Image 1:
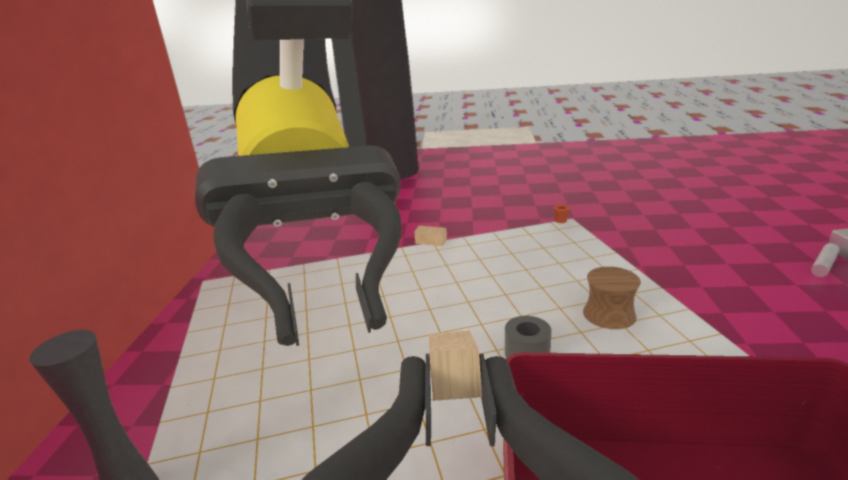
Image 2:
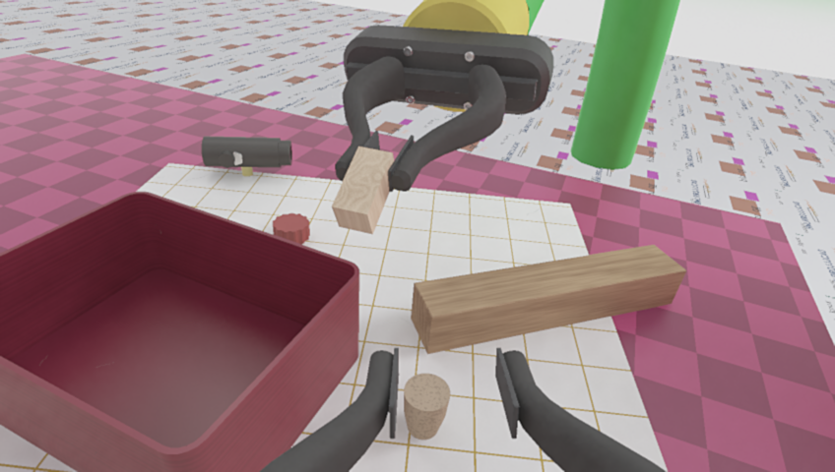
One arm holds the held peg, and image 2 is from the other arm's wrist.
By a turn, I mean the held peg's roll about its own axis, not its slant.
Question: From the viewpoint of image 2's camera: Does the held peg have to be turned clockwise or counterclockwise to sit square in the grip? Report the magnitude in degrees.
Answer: Counterclockwise, 4 degrees
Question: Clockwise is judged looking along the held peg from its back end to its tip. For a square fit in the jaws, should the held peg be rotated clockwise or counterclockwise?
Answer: Clockwise
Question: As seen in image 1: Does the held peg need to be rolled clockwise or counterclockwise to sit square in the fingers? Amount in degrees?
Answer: Clockwise, 4 degrees
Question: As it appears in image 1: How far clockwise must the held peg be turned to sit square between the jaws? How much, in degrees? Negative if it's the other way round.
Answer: 4
